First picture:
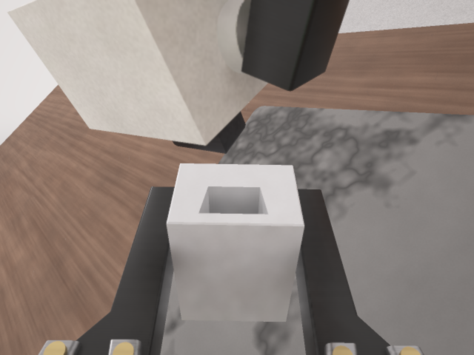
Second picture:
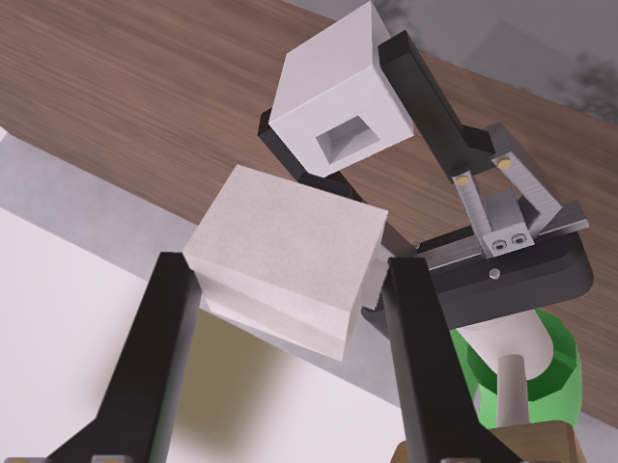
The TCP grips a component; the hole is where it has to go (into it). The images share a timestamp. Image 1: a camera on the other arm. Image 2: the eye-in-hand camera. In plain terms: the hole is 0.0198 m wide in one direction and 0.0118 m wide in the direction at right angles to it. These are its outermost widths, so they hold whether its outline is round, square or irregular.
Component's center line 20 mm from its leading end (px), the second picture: (302, 242)
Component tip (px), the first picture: (212, 137)
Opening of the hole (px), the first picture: (233, 199)
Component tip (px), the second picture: (327, 189)
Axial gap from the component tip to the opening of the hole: 22 mm
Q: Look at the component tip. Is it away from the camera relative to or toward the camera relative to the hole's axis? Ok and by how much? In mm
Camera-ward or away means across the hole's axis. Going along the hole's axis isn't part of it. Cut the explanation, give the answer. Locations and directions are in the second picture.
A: 3 mm away
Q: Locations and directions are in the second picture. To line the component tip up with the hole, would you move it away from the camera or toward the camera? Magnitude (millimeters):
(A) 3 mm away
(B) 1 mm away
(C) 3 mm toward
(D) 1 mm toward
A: C
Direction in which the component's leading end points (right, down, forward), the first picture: [0.34, 0.74, 0.58]
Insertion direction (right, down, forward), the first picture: [-0.01, 0.78, 0.63]
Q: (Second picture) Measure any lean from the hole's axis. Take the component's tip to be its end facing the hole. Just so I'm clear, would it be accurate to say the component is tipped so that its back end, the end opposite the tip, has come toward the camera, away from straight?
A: No
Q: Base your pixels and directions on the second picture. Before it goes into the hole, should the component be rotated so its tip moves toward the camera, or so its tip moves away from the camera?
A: It should be rotated so its tip moves away from the camera.
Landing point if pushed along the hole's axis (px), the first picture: (214, 199)
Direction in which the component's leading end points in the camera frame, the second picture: [0.37, -0.79, 0.49]
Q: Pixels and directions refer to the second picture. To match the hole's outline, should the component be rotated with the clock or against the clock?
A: against
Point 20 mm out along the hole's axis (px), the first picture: (234, 143)
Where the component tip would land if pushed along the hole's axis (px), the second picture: (330, 147)
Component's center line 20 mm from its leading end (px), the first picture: (178, 65)
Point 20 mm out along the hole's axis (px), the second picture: (343, 178)
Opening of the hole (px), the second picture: (345, 139)
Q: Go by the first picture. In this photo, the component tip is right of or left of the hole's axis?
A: Left
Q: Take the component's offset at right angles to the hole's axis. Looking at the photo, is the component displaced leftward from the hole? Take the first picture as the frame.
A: Yes
